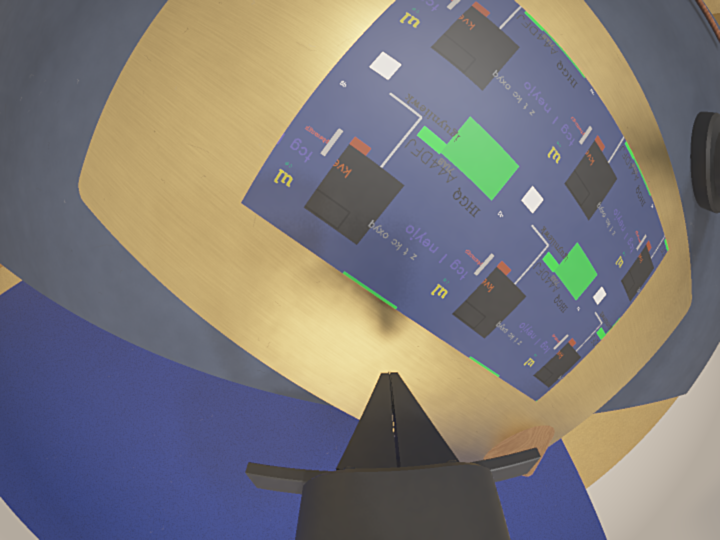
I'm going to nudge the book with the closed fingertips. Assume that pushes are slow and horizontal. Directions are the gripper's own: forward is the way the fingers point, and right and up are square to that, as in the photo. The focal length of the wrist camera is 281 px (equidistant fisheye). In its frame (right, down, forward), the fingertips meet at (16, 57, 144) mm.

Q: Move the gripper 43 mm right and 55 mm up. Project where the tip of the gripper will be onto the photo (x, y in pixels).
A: (483, 282)

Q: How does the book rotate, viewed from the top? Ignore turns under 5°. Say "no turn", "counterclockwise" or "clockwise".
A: no turn
